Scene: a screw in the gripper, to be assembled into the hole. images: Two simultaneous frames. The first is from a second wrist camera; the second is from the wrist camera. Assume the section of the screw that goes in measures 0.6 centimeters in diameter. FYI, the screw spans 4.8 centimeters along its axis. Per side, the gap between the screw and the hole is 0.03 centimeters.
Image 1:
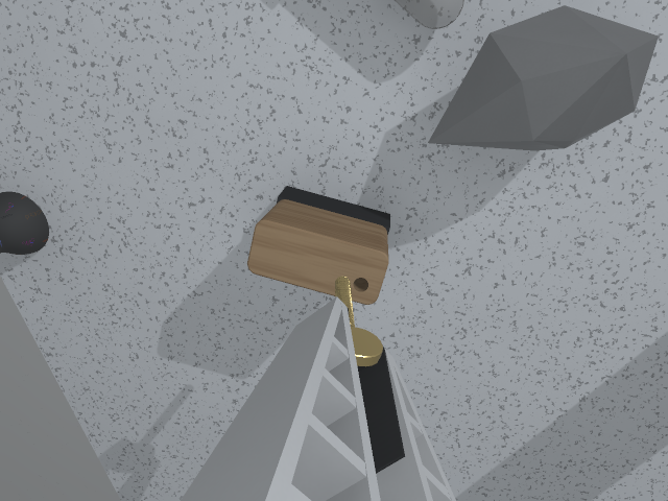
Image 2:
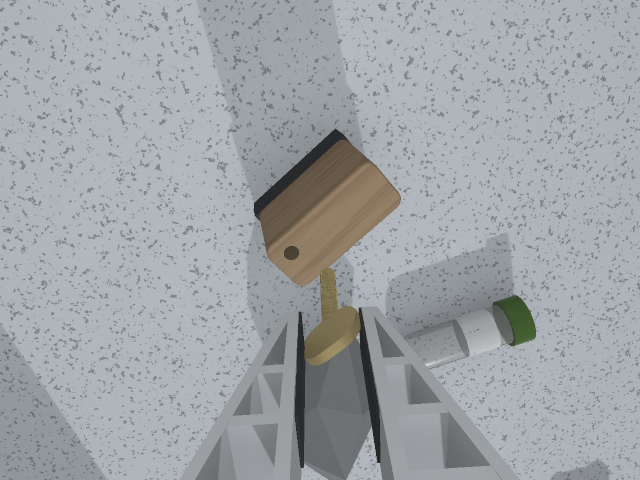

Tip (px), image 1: [342, 282]
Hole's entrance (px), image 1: [360, 284]
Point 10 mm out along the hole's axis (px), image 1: [360, 293]
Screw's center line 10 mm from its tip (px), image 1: [343, 295]
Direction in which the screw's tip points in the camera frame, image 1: [-0.02, -0.41, 0.91]
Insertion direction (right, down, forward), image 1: [0.09, -0.29, 0.95]
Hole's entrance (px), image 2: [291, 253]
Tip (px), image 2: [327, 274]
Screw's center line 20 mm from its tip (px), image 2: [329, 301]
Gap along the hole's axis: 21.8 mm
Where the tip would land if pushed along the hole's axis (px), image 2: [317, 251]
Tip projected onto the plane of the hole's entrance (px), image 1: [346, 264]
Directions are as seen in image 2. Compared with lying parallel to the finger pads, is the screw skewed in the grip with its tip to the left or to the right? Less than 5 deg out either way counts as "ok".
ok
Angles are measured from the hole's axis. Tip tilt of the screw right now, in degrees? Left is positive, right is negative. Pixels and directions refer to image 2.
-9°
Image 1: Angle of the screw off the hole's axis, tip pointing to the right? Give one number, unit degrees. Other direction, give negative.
-7
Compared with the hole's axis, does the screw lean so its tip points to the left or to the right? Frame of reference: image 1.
Left
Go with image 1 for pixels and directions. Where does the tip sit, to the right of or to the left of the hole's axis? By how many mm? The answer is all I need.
7.5 mm left
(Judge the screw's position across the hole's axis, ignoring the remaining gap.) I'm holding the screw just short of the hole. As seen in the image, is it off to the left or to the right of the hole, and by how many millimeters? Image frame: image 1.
To the left, 7.5 mm
